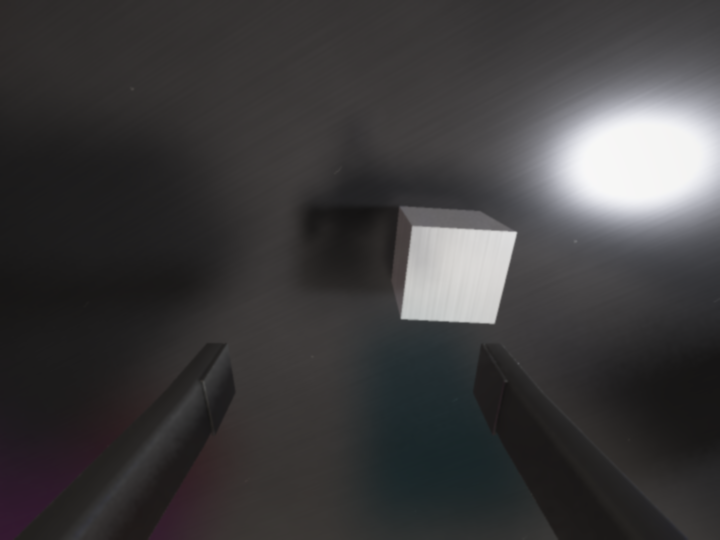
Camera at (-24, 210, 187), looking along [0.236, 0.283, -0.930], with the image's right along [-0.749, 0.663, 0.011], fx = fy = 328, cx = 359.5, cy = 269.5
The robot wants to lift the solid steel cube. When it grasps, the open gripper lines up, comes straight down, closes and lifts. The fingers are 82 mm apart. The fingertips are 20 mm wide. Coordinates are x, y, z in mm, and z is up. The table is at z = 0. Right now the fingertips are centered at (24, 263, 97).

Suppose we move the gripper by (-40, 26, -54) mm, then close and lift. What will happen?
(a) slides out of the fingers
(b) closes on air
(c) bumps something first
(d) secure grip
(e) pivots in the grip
d
